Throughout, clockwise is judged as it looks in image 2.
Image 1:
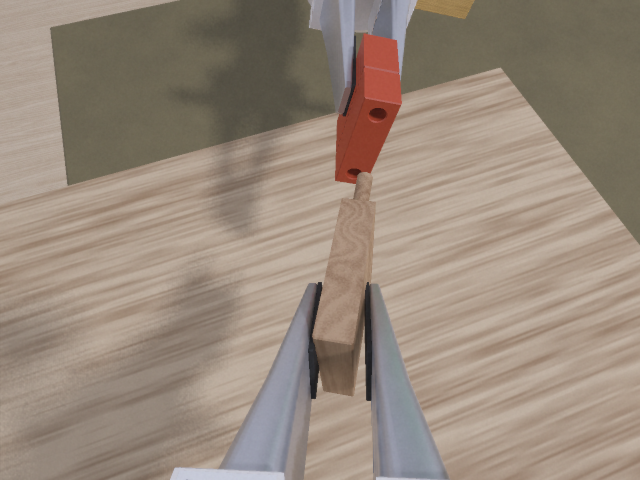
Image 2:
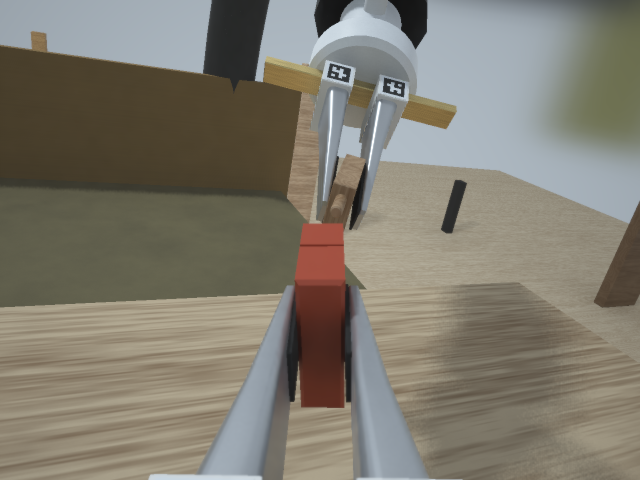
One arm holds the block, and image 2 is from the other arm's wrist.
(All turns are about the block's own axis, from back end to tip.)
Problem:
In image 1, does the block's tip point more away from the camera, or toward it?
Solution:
away
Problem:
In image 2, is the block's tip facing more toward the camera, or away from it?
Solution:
toward
